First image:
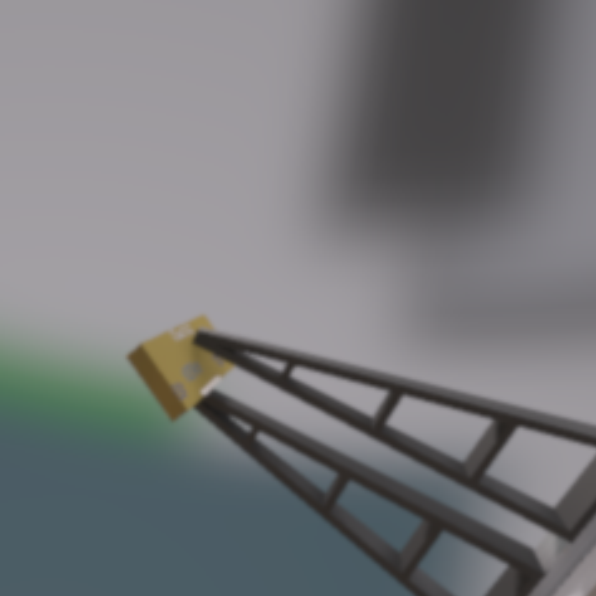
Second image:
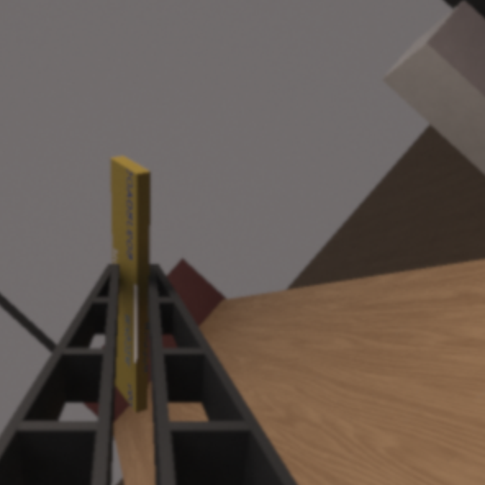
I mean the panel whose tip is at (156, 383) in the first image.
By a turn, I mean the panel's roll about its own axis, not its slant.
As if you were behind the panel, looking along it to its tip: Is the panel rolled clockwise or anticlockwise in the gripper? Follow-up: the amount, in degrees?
26° anticlockwise
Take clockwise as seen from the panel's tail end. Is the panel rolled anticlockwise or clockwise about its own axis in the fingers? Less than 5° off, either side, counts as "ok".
Anticlockwise
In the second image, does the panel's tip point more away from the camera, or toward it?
Away
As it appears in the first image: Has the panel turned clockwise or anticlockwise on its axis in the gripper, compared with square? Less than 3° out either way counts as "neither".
Clockwise
